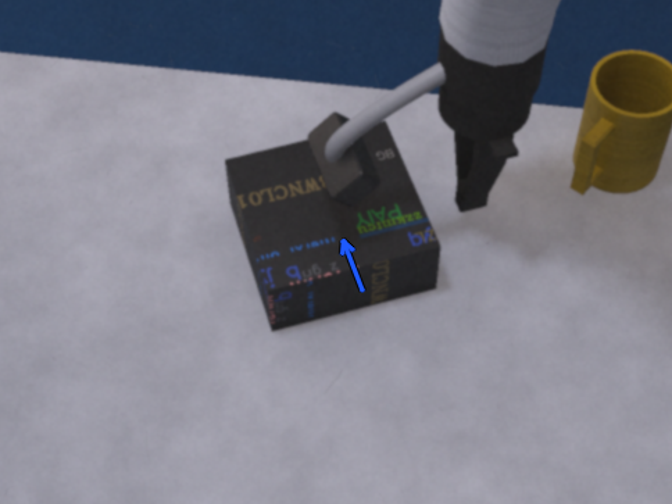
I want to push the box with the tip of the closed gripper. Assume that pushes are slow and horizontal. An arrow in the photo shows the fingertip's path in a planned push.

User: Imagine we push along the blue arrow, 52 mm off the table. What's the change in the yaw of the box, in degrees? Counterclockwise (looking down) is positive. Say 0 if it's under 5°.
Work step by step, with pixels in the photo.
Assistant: The push goes from (362, 290) to (343, 241).
In the photo, it goes mostly up.
The center of mass is at (329, 223). Projected to the push's height, it's at (329, 205).
The push's line passes through the center of mass.
Pushing up, through the center of mass, slides it with almost no turn.
Answer: 0
